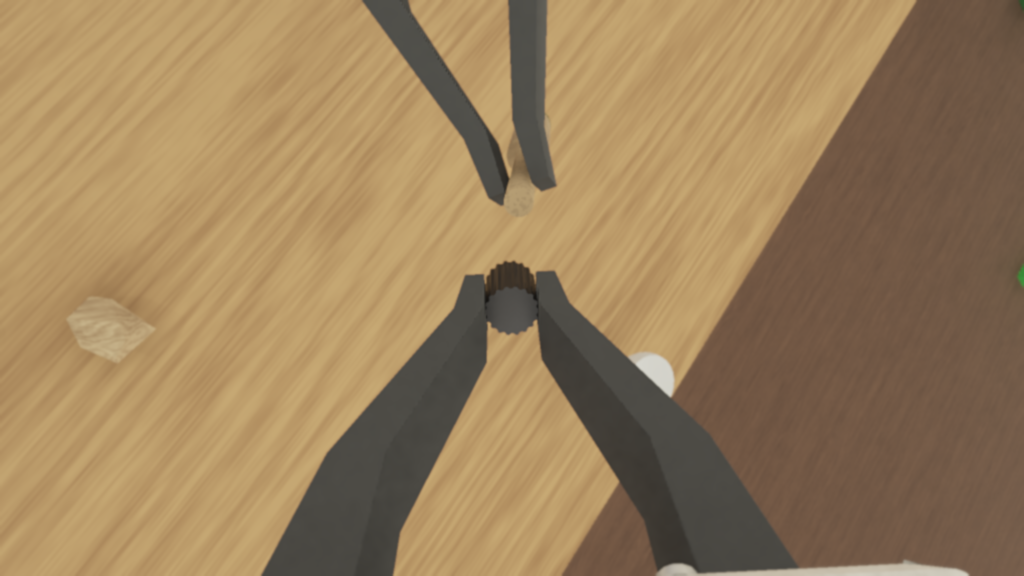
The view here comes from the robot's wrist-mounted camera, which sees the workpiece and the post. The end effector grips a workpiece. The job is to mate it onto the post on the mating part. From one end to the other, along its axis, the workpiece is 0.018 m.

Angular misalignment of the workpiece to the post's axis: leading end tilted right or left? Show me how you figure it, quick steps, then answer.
Leading end at (510, 283)
10 mm back along its center line: (511, 298)
If it were straight, that would be at (508, 297)
The difference has a component of 3.1 px right
At about 3.51 px/mm, that's 3.1 / 3.51 = 0.9 mm
Its tail end leans asin(0.9 / 10) = 5° that way, so its leading end points left
Answer: left
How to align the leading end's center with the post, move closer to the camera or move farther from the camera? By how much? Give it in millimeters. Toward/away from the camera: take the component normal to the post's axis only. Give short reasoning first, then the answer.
Leading end at (510, 283), post at (518, 202)
Gap along the axis ≈ 3.0 mm
Pushed straight on, it lands at (511, 279)
Its miss has a component of 76.6 px farther from the camera
Scale that way ≈ 3.17 px/mm
Offset = 76.6 / 3.17 = 24.2 mm
Answer: closer, 24.2 mm
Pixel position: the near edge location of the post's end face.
(521, 188)
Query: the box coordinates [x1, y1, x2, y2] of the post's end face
[503, 188, 533, 217]
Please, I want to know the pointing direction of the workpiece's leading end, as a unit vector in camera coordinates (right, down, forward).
[-0.02, -0.43, 0.90]
